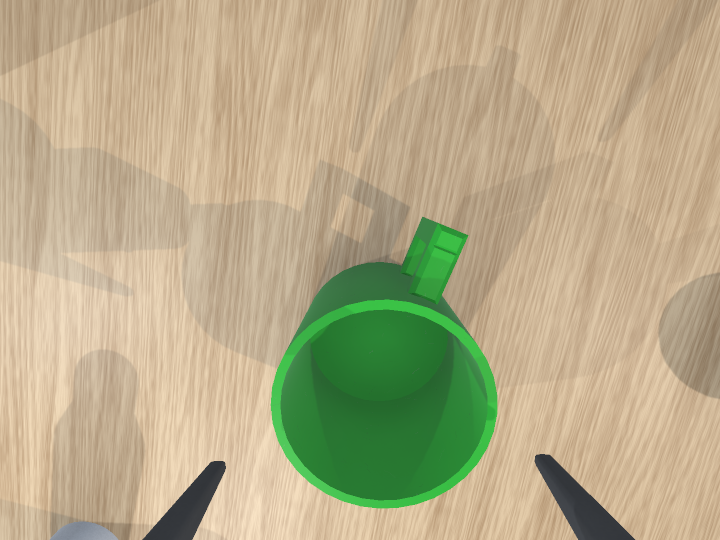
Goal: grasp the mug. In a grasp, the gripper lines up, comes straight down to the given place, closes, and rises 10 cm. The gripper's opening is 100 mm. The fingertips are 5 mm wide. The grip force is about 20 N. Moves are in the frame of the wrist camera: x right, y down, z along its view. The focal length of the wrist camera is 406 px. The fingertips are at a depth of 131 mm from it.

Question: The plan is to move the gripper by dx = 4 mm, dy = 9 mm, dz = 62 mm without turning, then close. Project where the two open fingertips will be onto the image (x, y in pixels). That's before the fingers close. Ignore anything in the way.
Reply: [276, 421] and [486, 417]

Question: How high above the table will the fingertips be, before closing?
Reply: 35 mm

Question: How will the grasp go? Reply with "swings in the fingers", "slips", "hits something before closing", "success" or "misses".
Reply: slips
